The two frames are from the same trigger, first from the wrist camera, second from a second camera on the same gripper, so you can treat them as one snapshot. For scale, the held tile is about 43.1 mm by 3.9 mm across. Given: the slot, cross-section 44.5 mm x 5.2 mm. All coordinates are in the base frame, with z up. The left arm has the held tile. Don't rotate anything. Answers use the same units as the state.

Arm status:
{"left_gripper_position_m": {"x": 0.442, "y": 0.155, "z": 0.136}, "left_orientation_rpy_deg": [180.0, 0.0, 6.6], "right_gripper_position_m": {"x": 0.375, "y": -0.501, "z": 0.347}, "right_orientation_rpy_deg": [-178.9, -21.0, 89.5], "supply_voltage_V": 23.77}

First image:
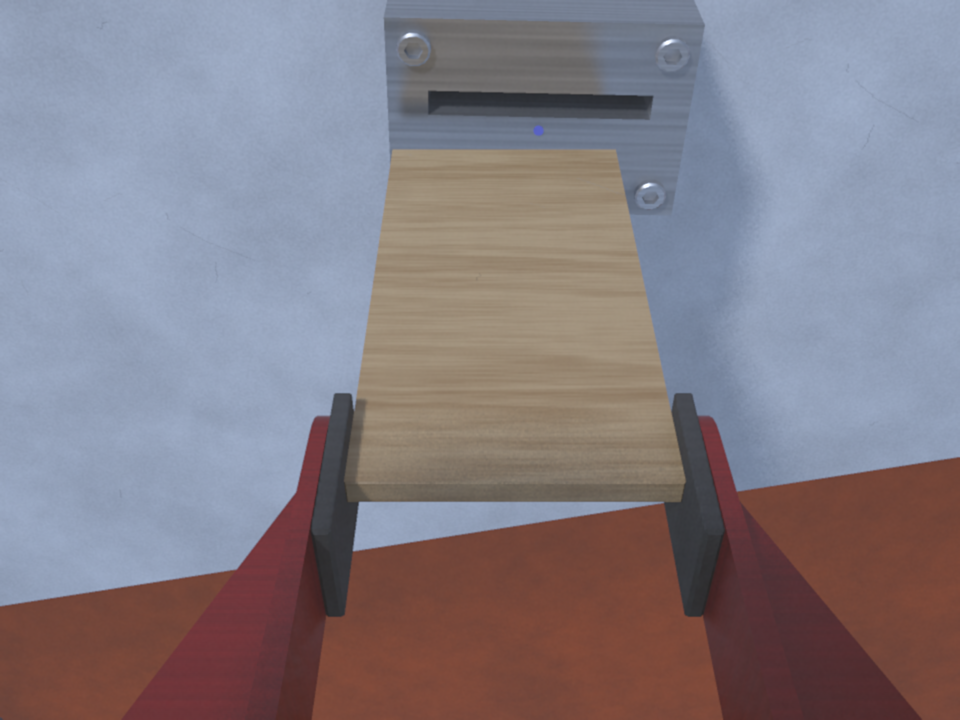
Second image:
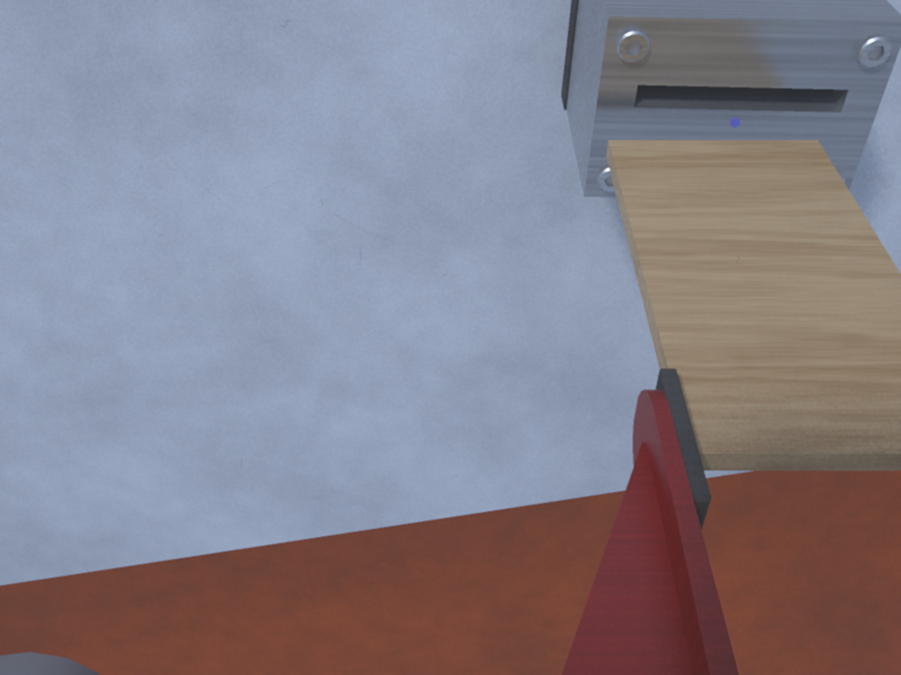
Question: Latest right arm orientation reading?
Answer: [-178.9, -21.0, 89.5]

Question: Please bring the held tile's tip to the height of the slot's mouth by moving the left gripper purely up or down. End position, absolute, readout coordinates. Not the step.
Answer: {"x": 0.442, "y": 0.155, "z": 0.126}

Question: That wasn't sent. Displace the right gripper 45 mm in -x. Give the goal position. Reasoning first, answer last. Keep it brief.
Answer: Now at {"x": 0.375, "y": -0.501, "z": 0.347}
Move by {"x": -0.045, "y": 0.000, "z": 0.000}
x: 0.375 - 0.045 = 0.330
y: -0.501 + 0.000 = -0.501
z: 0.347 + 0.000 = 0.347
Final answer: {"x": 0.330, "y": -0.501, "z": 0.347}
